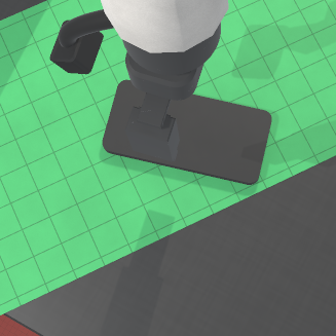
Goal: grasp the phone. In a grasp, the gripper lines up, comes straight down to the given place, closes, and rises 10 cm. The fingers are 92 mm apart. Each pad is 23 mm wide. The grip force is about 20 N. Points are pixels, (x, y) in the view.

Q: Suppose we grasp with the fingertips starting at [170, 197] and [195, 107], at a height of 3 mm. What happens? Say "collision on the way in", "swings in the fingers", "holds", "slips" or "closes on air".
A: collision on the way in
